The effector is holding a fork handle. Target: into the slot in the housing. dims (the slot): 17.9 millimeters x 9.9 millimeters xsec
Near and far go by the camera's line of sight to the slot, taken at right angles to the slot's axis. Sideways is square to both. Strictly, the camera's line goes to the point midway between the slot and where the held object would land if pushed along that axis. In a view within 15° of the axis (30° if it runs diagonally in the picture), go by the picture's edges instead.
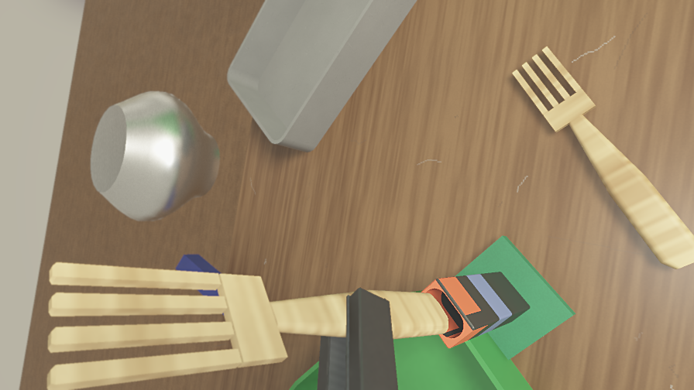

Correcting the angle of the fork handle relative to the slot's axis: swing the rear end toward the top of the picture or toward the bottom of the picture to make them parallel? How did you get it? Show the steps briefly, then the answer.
Leading end at (439, 312)
50 mm back along its center line: (340, 315)
If it were straight, that would be at (344, 337)
The difference has a component of 22.4 px toward the top of the picture
At about 4.31 px/mm, that's 22.4 / 4.31 = 5.2 mm
Its rear end leans asin(5.2 / 50) = 6° that way, so its leading end points toward the bottom of the picture
Answer: Down
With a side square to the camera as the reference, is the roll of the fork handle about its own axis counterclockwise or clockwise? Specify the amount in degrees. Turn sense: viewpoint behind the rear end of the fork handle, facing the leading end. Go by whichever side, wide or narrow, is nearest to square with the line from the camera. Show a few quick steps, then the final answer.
Across its leading end, its midline runs from (432, 301) to (445, 324)
Square to the camera, that would run from (438, 299) to (440, 326)
So it's rolled about 31° counterclockwise
Answer: 31 degrees counterclockwise
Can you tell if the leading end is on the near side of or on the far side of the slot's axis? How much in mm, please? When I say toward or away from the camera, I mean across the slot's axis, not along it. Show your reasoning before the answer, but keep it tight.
Leading end at (439, 312), slot at (442, 312)
Gap along the axis ≈ 3.5 mm
Pushed straight in, it lands at (443, 311)
Its miss has a component of 1.5 px to the near side
Scale that way ≈ 2.61 px/mm
Offset = 1.5 / 2.61 = 0.6 mm
Answer: 0.6 mm to the near side
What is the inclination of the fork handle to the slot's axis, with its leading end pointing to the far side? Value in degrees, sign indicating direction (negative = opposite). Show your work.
If it were straight, the fork handle would be seen about 28° from end-on
It's seen about 28° from end-on
Its rear end leans 28 - 28 = 0°
Answer: 0
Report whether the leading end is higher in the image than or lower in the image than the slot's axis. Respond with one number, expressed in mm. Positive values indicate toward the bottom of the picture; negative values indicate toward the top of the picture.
-0.2
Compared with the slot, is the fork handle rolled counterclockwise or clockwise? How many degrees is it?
2 degrees clockwise
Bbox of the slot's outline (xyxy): [423, 288, 463, 338]
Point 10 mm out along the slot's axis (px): (428, 316)
